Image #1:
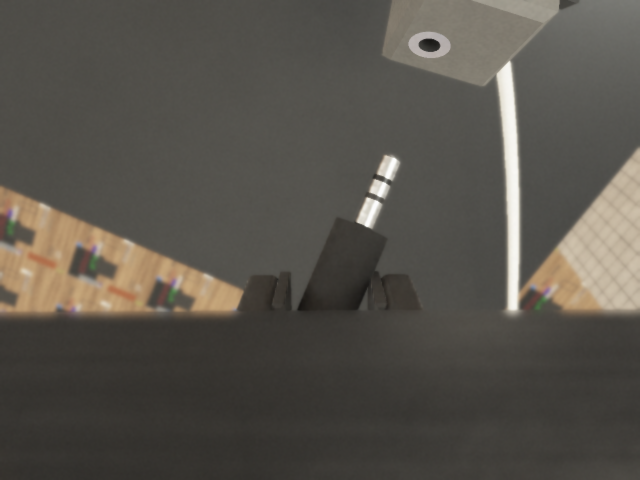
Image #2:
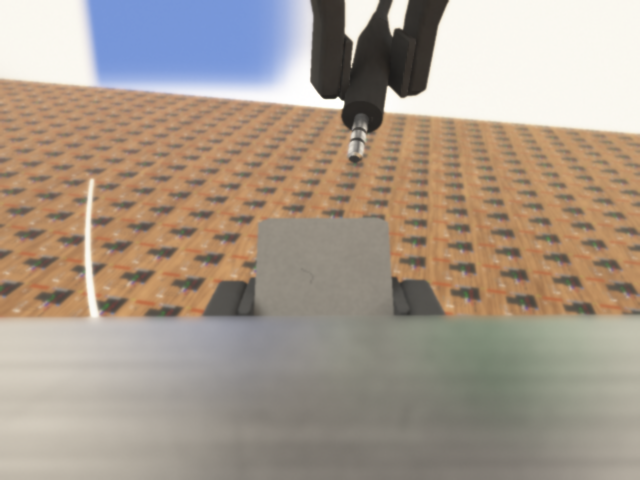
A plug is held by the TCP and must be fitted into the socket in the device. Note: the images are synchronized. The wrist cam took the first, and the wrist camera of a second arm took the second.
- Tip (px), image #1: (392, 156)
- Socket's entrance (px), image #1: (429, 45)
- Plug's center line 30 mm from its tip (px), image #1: (326, 311)
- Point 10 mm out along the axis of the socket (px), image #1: (421, 92)
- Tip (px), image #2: (354, 159)
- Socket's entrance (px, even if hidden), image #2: (346, 245)
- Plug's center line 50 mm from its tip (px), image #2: (377, 32)
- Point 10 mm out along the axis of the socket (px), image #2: (345, 201)
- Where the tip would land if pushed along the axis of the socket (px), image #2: (357, 251)
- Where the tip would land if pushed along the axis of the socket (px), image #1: (410, 51)

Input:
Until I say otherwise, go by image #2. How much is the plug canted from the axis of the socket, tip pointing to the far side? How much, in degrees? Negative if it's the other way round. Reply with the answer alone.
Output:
-15

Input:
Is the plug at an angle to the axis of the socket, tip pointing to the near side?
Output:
Yes

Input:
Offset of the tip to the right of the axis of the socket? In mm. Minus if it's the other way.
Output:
+2.2

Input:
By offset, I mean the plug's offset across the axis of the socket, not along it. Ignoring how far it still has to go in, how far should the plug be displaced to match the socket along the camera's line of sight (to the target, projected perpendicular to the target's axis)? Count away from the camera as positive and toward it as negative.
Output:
-3.5 mm

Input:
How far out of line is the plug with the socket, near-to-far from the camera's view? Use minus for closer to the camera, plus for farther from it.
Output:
+3.5 mm

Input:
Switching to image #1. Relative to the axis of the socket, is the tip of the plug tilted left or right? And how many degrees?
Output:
Right, 13°
